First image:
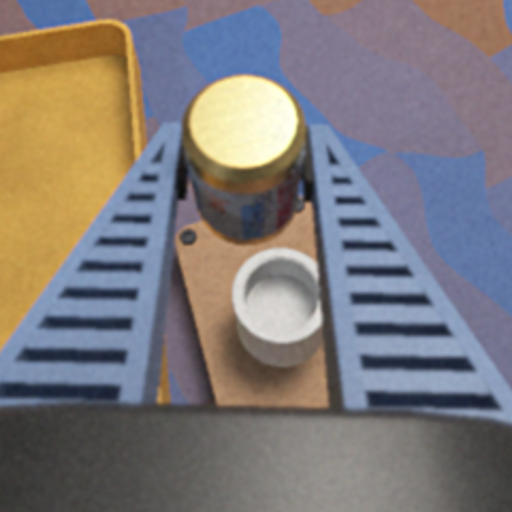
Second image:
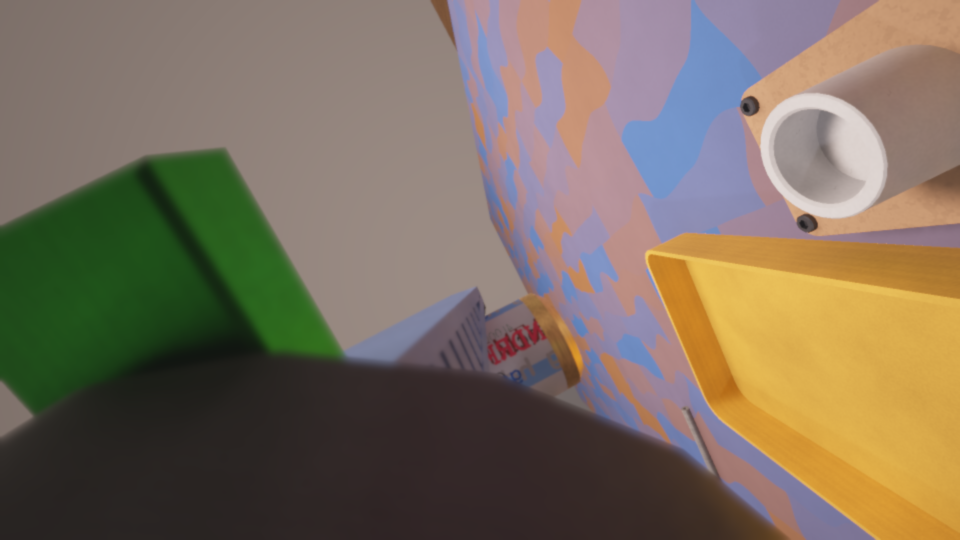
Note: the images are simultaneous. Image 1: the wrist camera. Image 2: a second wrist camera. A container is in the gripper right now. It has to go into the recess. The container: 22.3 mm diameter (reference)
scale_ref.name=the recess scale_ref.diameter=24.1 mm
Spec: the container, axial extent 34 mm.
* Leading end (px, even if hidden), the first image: (247, 200)
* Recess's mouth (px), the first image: (281, 293)
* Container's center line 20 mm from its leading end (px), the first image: (244, 158)
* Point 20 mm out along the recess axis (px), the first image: (280, 266)
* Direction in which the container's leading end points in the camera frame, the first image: [0.05, 0.53, 0.84]
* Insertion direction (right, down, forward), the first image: [0.07, 0.62, 0.78]
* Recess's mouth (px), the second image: (813, 159)
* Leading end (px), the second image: (560, 333)
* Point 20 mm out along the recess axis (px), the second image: (737, 196)
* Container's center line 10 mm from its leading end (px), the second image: (521, 353)
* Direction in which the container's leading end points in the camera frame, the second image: [0.89, -0.44, 0.10]
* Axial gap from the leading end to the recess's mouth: 73 mm
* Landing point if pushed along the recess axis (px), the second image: (853, 190)
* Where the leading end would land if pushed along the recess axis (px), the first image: (258, 319)
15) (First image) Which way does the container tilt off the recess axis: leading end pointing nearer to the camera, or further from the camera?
Further
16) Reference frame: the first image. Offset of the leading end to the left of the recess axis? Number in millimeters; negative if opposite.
8
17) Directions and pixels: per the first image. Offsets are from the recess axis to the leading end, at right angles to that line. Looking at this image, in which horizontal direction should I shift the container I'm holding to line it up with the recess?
To the right.
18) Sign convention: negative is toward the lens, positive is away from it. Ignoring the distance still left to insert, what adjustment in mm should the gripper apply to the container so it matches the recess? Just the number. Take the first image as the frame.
8
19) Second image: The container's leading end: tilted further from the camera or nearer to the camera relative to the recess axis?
Further
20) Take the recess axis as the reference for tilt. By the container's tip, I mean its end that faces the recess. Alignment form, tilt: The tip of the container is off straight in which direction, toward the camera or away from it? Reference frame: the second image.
The tip is off straight by 6° away from the camera.
